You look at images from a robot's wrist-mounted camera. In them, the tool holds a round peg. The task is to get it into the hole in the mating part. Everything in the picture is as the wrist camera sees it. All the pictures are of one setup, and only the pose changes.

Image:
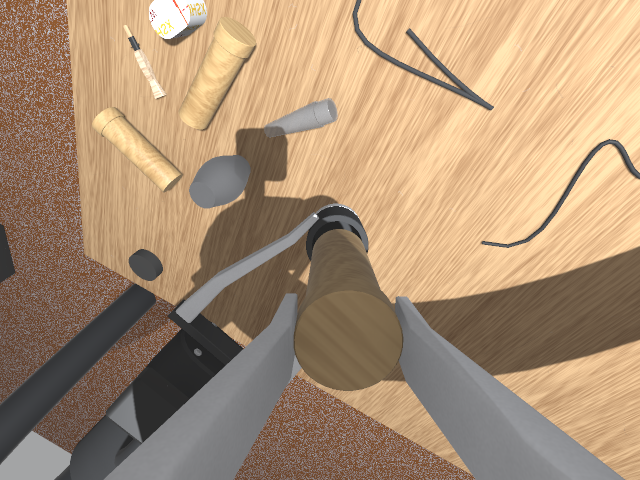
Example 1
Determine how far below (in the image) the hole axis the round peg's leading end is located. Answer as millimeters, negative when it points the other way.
-2.8

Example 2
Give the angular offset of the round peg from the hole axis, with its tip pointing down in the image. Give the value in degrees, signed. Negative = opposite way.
0

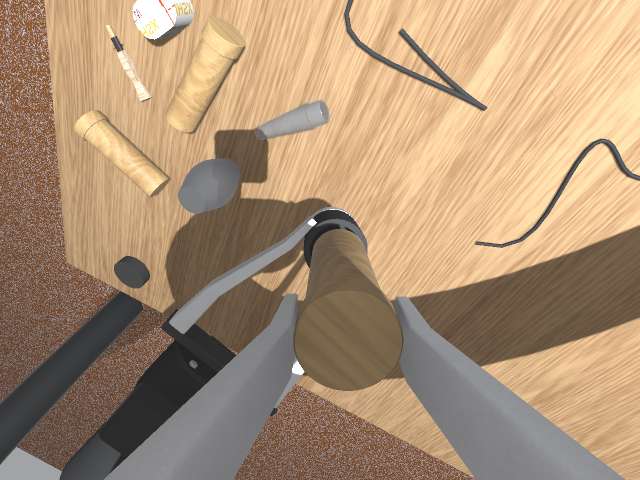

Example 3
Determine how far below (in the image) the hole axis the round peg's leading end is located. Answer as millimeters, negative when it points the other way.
-4.0

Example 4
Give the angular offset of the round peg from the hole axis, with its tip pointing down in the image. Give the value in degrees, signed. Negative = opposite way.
0

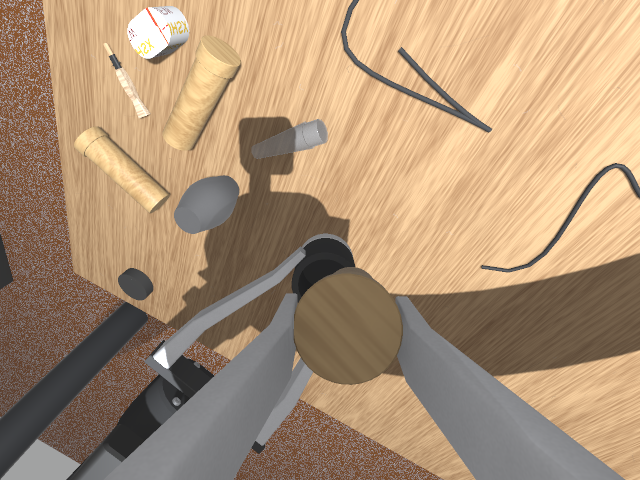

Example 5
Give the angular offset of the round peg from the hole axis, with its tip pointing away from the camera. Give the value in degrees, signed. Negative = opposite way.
15

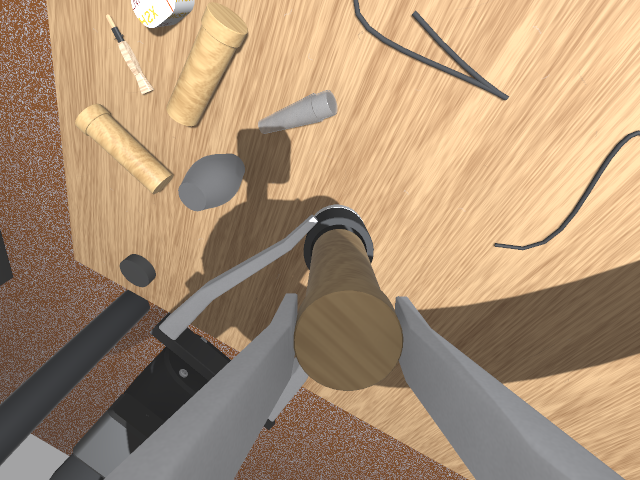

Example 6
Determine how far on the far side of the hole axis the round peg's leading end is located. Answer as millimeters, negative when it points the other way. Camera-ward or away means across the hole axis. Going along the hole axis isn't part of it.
0.0

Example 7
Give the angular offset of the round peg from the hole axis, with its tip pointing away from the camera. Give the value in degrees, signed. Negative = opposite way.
0

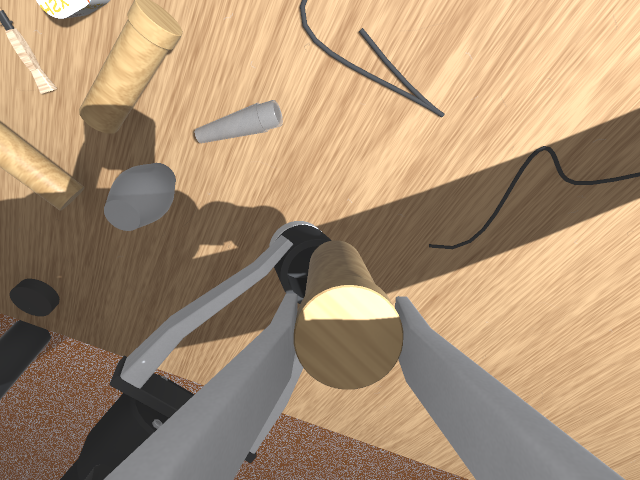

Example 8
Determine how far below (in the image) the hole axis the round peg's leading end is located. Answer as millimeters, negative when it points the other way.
-4.7

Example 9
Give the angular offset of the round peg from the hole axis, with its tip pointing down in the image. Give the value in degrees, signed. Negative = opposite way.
6

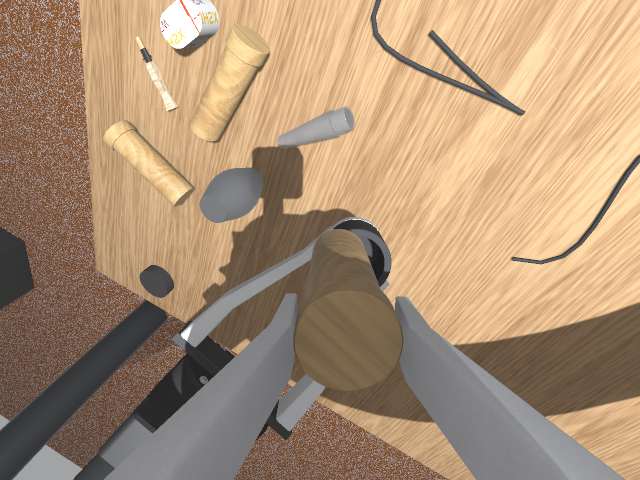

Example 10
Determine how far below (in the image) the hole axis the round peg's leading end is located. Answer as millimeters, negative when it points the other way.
-6.7

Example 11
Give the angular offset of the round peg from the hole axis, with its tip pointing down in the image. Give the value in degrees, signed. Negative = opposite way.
-2
